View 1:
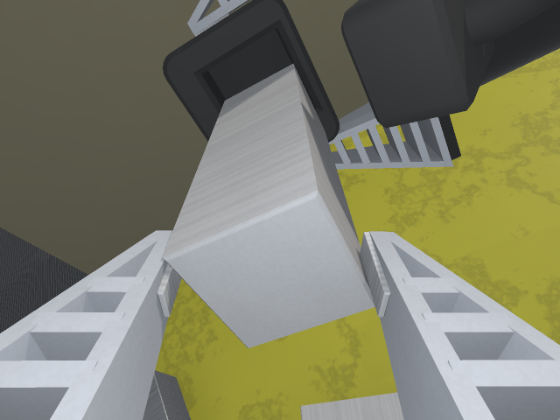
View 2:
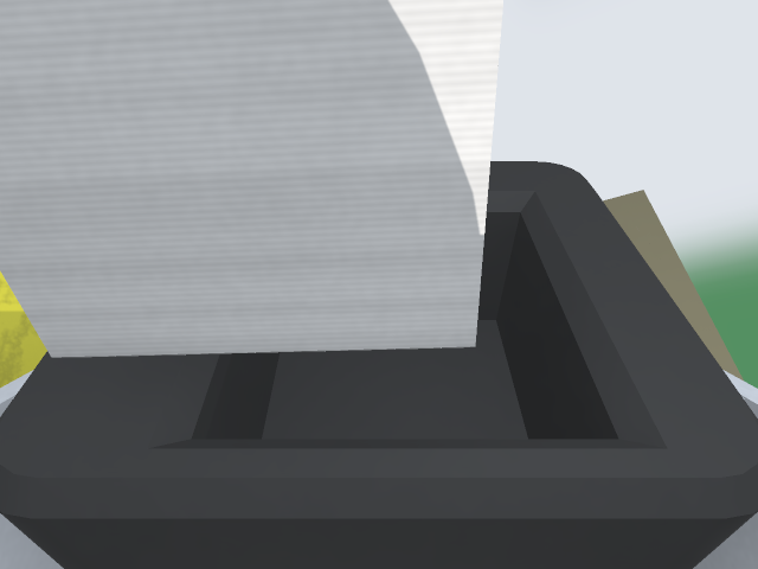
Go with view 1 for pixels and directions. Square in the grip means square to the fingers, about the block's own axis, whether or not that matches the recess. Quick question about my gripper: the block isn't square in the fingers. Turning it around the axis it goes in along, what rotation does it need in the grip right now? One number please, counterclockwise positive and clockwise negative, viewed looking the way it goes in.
-28°
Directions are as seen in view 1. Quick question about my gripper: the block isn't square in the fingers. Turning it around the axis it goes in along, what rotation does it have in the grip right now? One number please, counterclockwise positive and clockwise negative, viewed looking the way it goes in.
28°
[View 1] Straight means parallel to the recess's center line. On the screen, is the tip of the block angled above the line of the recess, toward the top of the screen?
Yes
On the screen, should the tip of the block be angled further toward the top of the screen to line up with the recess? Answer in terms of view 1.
No
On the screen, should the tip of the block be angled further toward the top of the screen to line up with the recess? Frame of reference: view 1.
No
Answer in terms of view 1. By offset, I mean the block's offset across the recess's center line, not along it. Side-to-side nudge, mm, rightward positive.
-5.6 mm
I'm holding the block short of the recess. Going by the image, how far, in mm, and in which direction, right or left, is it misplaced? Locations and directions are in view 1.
5.6 mm, right
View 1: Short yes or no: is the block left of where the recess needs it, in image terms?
No
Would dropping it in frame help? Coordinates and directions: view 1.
No
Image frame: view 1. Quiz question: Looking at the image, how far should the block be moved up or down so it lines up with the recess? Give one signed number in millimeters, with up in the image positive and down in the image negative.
+8.0 mm
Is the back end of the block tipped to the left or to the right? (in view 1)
left
